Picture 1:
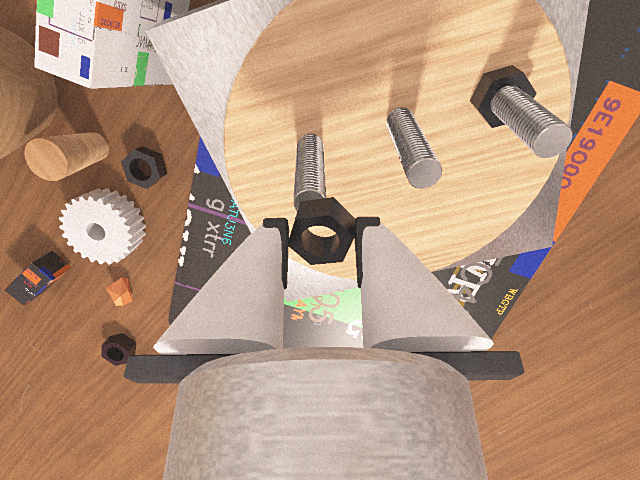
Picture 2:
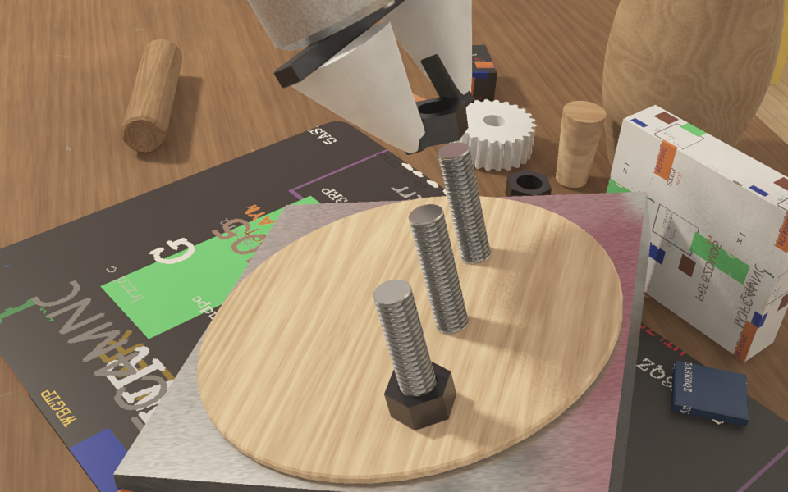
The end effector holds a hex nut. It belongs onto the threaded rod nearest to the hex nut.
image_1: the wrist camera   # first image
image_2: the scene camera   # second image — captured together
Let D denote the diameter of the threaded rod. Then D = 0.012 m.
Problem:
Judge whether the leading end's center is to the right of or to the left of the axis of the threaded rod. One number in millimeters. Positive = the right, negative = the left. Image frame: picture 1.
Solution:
4.6
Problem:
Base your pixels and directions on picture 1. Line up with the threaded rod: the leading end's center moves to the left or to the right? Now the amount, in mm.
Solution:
4.6 mm left
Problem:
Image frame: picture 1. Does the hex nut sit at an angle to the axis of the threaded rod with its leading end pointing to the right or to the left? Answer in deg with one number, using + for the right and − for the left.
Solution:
8
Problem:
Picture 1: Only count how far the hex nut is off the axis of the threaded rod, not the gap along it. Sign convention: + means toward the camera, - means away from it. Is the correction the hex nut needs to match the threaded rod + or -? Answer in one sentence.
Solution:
The correction is +.
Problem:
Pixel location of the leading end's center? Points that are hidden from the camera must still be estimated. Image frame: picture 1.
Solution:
(323, 222)
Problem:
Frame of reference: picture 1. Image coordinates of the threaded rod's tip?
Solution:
(309, 203)
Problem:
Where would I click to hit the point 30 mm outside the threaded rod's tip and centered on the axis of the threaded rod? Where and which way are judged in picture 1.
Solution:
(309, 261)
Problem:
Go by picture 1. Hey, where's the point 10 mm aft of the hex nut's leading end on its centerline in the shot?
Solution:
(320, 241)
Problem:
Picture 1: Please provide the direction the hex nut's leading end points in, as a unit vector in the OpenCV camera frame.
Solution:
[0.12, -0.65, 0.75]
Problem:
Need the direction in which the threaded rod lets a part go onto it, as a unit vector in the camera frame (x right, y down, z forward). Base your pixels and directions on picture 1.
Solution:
[-0.02, -0.65, 0.76]
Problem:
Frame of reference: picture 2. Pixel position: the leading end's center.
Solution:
(437, 135)
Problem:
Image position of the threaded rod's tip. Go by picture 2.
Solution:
(453, 149)
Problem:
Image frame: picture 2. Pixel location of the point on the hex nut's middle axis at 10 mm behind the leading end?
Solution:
(434, 107)
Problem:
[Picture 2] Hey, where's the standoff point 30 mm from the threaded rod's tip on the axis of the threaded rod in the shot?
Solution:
(437, 73)
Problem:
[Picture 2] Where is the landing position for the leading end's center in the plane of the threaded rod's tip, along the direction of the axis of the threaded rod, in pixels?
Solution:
(442, 156)
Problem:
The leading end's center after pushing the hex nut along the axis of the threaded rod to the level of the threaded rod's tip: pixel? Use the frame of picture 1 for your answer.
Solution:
(322, 208)
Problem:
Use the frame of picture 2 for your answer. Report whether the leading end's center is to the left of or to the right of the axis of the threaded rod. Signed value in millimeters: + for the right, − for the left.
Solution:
-4.2
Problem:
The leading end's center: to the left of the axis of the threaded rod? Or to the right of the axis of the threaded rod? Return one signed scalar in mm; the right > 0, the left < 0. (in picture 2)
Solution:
-4.2
